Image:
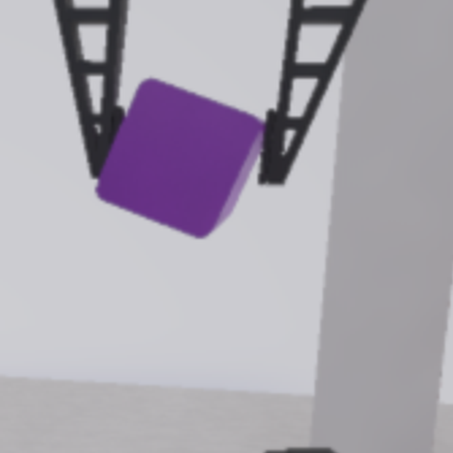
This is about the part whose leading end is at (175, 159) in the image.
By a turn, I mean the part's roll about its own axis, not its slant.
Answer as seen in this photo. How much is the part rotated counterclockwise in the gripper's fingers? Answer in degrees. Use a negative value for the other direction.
-18
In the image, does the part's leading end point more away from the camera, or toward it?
toward
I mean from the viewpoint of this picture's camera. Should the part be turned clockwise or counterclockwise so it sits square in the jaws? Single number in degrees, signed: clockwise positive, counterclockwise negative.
-18
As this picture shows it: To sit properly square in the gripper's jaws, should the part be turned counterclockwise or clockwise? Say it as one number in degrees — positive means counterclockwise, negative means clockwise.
18
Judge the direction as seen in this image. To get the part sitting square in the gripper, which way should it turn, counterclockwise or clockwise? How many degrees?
counterclockwise, 18 degrees
